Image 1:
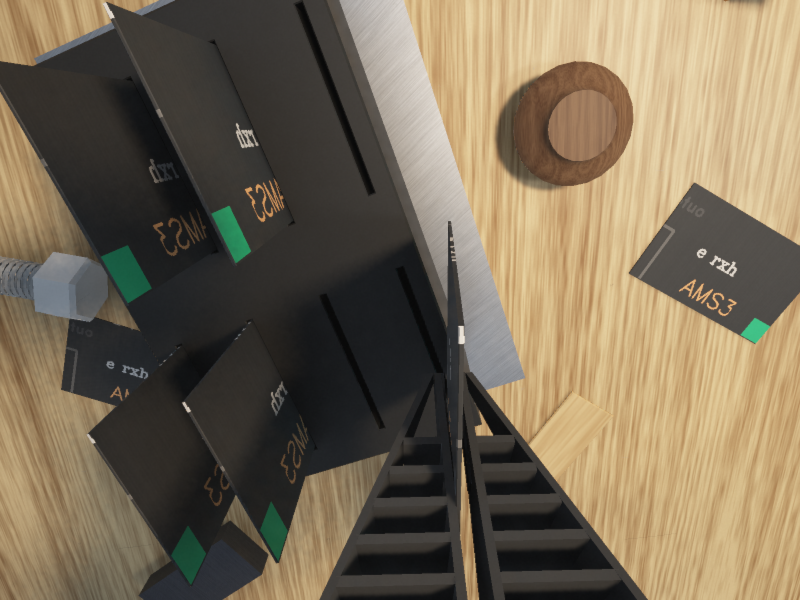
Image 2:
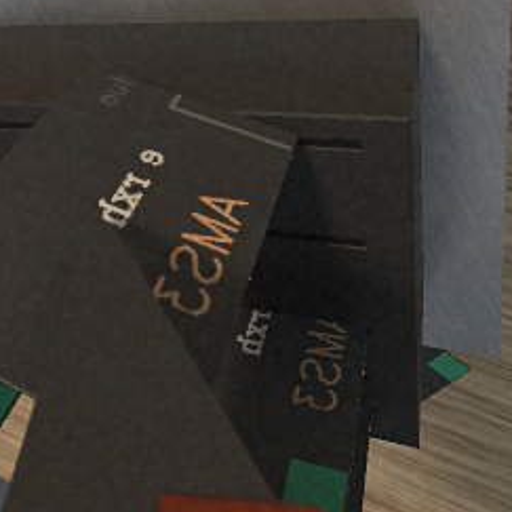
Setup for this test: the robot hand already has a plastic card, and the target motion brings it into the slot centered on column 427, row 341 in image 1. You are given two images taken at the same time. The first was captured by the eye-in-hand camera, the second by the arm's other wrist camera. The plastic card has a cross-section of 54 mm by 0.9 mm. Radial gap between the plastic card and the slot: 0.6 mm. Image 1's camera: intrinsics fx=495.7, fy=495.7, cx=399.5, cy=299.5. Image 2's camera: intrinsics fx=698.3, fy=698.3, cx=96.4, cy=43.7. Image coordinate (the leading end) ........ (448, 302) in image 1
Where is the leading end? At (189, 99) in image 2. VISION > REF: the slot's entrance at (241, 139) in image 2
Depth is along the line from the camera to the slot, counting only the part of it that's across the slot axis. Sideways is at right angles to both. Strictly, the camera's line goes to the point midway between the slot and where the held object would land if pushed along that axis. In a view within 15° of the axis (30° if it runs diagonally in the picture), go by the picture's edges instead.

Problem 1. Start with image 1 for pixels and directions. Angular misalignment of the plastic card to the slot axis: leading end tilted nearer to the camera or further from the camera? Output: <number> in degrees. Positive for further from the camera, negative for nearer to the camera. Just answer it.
0
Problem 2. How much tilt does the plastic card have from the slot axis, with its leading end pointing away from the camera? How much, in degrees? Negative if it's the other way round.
0
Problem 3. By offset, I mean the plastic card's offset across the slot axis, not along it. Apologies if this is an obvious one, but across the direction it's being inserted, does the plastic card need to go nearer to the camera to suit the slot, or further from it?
further
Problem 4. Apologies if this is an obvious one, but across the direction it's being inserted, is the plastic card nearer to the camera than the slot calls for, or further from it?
nearer
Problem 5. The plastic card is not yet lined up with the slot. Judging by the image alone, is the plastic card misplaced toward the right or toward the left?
Toward the right
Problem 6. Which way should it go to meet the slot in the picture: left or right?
Left
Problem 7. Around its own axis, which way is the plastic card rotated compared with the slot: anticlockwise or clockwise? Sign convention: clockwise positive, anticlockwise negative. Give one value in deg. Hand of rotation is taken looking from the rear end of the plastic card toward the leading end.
19
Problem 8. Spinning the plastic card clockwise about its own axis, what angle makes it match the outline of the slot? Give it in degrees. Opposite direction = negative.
-19
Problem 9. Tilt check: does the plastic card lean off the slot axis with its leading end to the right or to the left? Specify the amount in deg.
3° right
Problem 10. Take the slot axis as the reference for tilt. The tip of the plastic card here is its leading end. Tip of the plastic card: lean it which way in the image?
Left
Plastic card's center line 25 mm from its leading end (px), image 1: (450, 332)
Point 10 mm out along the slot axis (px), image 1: (428, 353)
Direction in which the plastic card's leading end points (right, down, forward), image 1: [0.07, -0.33, 0.94]
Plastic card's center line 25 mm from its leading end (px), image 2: (153, 155)
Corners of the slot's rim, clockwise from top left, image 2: (137, 129), (359, 141), (359, 150), (138, 137)
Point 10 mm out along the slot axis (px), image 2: (230, 160)
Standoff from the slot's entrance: 1.1 mm
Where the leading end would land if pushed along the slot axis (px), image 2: (190, 96)
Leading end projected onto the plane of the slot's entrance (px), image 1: (448, 301)
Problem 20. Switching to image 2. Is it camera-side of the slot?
Yes.
